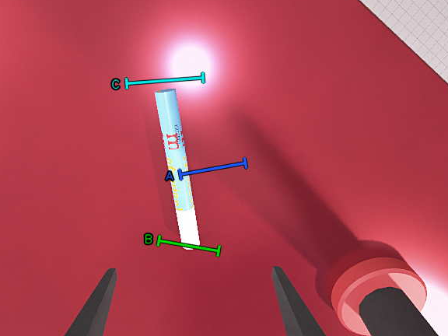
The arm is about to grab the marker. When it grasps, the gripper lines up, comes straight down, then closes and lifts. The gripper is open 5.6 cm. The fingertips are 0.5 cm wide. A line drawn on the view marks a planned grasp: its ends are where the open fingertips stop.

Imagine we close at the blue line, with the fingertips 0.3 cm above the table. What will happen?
A finger hits the marker on the way in.
